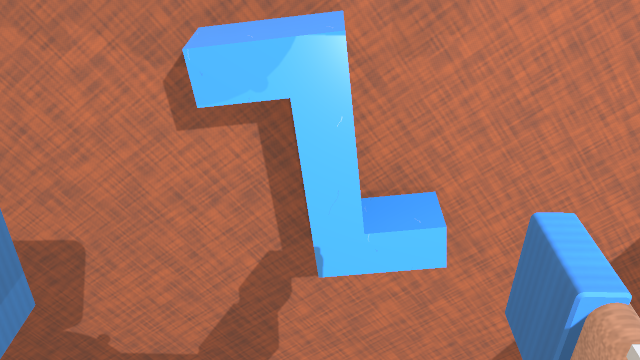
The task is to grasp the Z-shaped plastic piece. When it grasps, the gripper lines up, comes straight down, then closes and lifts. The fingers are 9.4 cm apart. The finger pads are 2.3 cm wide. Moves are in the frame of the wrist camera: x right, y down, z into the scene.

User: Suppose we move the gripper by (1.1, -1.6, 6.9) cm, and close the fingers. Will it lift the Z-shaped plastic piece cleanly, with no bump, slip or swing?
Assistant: No
